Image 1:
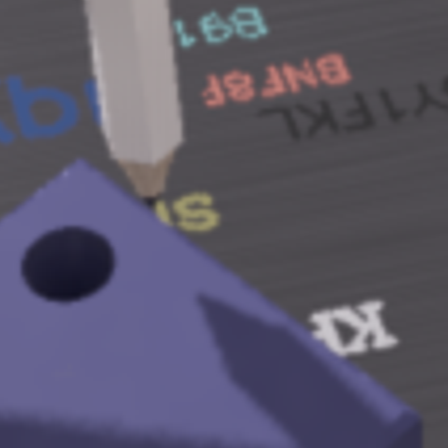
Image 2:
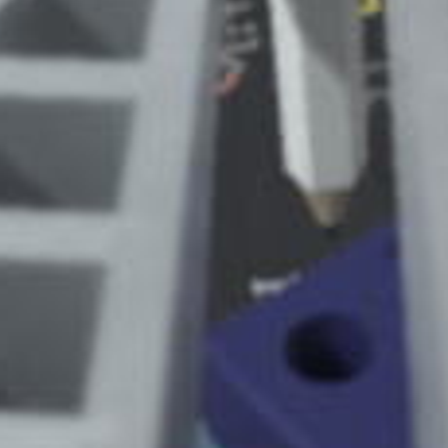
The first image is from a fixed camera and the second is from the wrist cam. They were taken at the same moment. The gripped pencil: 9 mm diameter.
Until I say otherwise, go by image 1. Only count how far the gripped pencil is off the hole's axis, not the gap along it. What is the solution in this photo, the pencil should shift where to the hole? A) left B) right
A

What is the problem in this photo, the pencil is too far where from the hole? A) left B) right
B

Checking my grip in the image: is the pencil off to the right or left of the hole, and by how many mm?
Right, 10.2 mm
